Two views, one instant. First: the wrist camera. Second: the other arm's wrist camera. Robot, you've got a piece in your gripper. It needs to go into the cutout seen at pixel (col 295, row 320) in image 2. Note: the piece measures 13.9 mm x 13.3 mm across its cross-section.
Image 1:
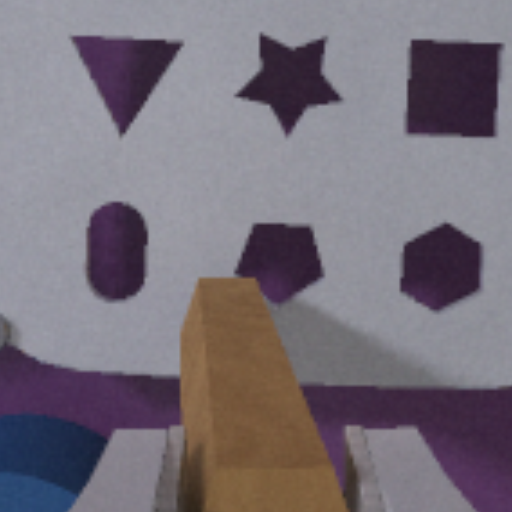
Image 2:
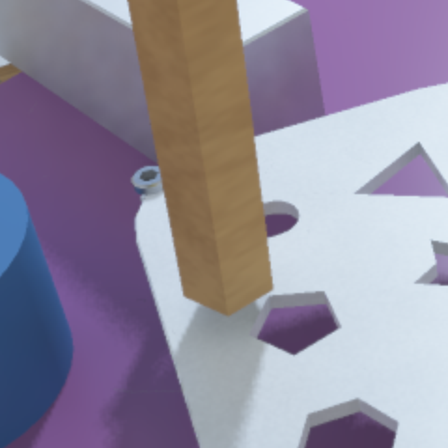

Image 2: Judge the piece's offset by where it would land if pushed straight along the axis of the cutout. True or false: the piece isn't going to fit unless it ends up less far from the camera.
True
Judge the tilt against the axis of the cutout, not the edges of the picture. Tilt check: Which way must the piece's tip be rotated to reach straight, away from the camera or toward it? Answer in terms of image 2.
The tip must be rotated 2° toward the camera.
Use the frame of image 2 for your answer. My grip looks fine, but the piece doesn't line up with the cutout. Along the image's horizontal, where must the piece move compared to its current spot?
To the right of it.
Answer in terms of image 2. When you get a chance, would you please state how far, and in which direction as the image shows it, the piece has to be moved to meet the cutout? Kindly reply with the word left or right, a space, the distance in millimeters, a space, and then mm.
right 9 mm
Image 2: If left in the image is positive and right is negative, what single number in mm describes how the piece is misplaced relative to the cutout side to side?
+9 mm
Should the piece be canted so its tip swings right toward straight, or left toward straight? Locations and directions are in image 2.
Right
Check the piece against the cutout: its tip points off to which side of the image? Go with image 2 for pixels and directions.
Left
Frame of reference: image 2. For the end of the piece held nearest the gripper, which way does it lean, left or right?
right
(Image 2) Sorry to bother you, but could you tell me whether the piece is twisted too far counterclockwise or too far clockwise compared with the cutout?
Counterclockwise
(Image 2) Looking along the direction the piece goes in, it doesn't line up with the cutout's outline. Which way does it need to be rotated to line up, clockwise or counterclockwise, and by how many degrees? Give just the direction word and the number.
clockwise 3
